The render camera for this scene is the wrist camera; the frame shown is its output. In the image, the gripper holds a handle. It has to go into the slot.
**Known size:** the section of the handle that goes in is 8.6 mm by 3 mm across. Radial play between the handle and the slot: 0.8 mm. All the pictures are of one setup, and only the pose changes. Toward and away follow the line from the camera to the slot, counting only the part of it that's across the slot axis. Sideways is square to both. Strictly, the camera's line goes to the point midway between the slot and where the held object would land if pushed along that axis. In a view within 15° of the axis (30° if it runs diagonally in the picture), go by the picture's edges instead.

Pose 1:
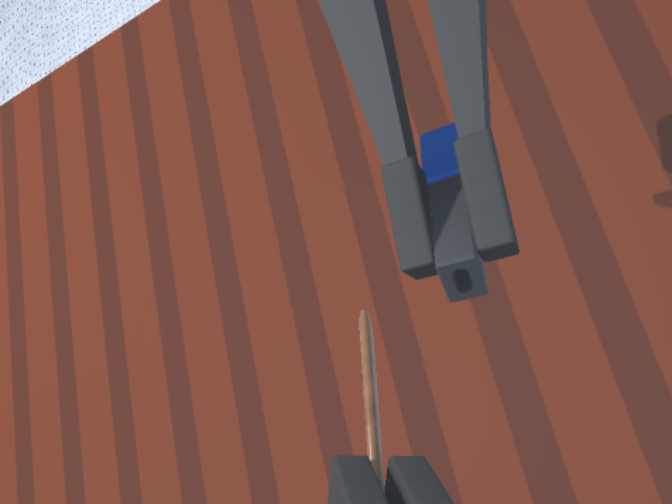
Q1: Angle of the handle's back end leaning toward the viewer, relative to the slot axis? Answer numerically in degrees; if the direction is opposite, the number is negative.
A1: -11

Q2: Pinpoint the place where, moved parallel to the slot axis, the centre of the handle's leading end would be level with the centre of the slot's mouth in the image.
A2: (365, 308)

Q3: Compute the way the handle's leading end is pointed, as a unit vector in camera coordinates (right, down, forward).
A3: [0.04, -0.89, 0.45]

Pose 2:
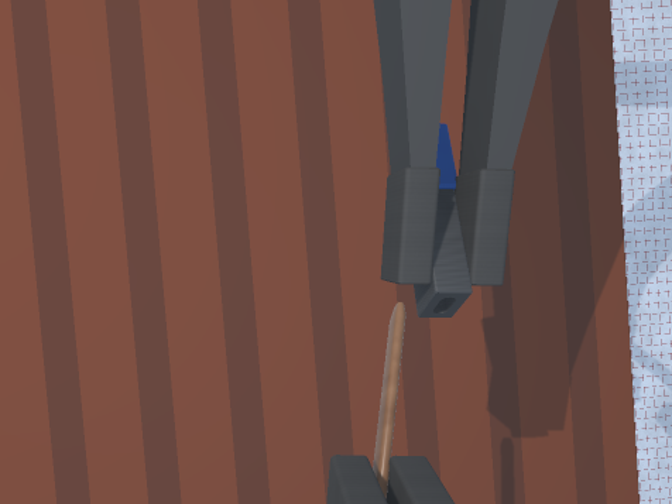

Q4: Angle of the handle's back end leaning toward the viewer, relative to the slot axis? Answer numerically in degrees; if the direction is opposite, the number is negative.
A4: -2

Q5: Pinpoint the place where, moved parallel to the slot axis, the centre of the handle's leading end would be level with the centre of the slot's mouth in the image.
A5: (398, 302)

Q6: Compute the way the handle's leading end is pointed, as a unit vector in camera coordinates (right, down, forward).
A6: [0.19, -0.93, 0.30]

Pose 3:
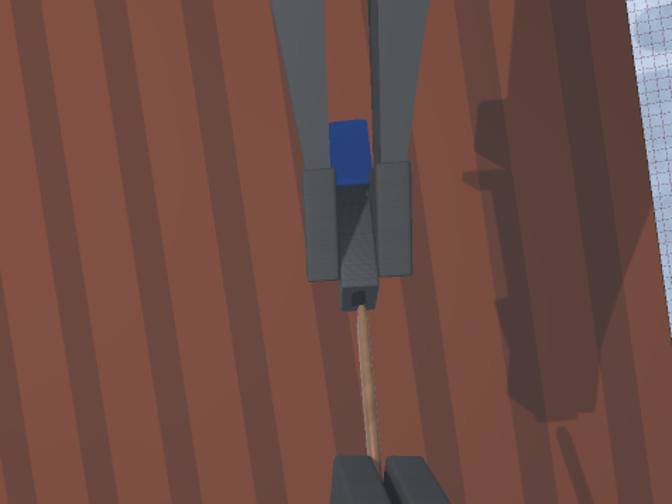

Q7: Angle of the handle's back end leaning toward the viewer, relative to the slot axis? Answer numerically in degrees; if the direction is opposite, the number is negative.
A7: 0

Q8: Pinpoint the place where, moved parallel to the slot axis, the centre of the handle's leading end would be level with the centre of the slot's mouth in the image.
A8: (360, 299)

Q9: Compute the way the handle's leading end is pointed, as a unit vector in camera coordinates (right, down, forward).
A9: [0.01, -0.92, 0.39]

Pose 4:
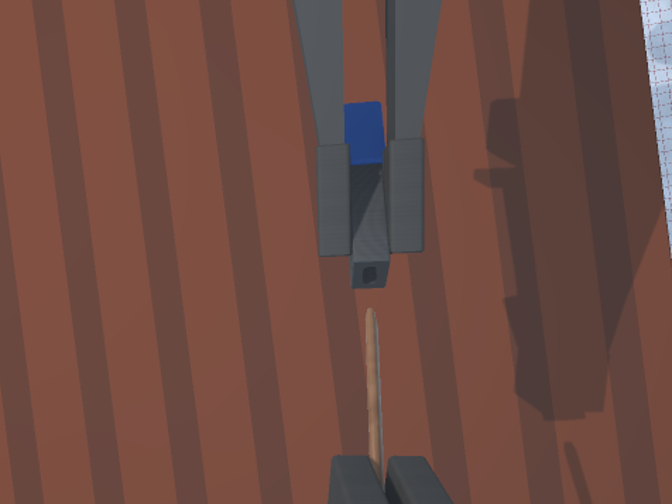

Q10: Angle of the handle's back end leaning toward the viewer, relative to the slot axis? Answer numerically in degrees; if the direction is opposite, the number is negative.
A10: 1

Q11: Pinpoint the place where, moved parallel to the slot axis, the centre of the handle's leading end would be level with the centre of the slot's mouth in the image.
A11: (369, 281)

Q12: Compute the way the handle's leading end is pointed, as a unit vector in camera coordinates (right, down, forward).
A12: [0.07, -0.90, 0.42]

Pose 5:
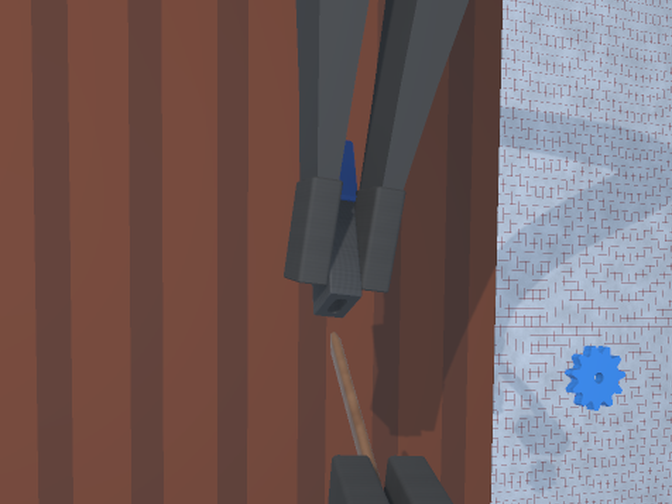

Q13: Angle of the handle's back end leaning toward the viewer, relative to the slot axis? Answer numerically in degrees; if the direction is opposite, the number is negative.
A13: 16

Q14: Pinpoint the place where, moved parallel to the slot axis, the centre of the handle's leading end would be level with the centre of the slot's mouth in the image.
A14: (331, 312)

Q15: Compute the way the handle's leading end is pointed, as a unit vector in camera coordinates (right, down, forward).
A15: [-0.10, -0.75, 0.65]
